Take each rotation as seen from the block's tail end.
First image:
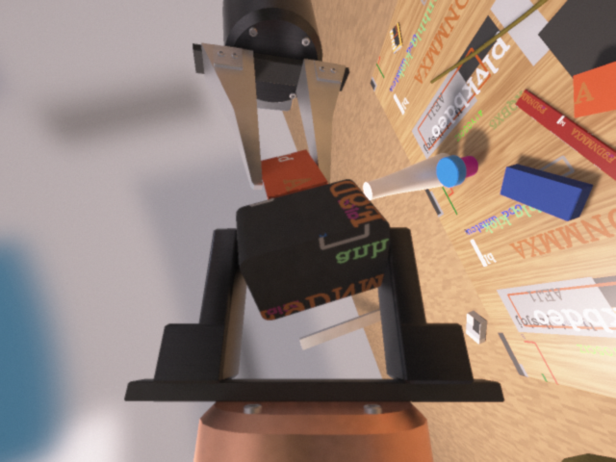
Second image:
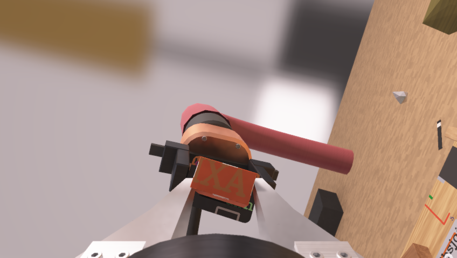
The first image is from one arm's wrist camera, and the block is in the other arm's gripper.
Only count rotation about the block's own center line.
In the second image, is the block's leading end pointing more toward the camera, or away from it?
away
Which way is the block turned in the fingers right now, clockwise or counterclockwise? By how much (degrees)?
17 deg clockwise
